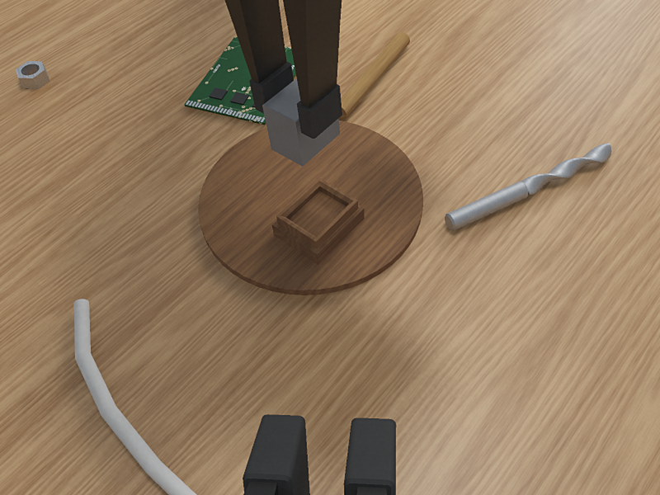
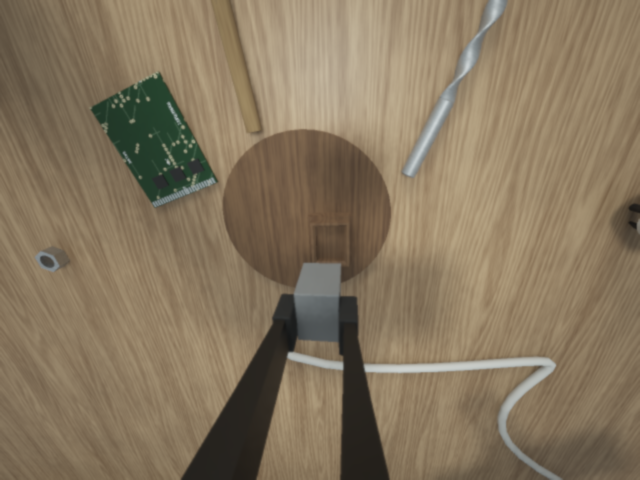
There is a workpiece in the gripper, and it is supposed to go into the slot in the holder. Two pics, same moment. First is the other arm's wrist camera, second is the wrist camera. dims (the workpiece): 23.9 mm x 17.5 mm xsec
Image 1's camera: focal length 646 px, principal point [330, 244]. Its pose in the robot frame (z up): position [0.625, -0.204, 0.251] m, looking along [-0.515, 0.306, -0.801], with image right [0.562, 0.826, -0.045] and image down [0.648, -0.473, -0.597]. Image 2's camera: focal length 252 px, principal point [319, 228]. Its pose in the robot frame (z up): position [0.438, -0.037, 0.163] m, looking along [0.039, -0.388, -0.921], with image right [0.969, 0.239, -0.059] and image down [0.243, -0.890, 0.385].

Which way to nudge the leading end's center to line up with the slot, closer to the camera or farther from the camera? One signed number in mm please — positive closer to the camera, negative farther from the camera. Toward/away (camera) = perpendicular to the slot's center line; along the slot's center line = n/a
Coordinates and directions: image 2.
0
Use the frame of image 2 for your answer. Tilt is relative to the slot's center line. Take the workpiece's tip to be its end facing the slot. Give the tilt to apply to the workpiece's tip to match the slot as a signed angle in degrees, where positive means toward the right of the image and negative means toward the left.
-3°
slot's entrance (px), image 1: [317, 208]
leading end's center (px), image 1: [306, 142]
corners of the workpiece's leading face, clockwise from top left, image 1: [271, 150], [308, 118], [340, 134], [302, 167]
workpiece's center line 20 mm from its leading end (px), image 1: [300, 104]
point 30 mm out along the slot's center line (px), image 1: [313, 163]
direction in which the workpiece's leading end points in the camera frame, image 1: [0.08, 0.62, 0.78]
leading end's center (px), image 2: [323, 284]
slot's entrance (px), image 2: [330, 245]
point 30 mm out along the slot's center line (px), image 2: [329, 271]
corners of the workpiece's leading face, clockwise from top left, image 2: [303, 262], [340, 263], [341, 304], [306, 303]
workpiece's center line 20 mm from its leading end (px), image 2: [318, 312]
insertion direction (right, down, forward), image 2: [0.06, -0.39, 0.92]
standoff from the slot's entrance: 41 mm
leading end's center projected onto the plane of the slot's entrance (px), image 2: [325, 245]
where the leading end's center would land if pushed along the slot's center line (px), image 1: [312, 205]
